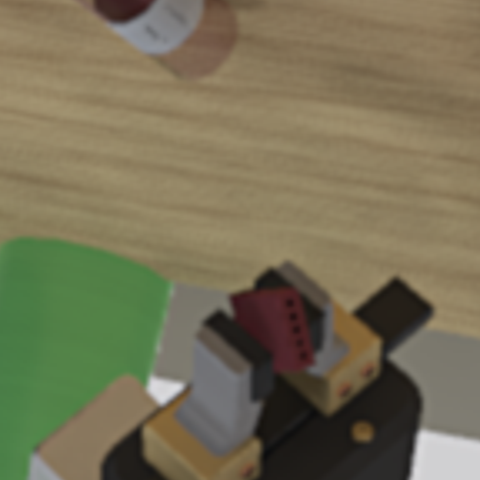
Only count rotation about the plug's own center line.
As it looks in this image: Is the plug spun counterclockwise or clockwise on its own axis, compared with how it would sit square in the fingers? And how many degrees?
Clockwise, 20.0°
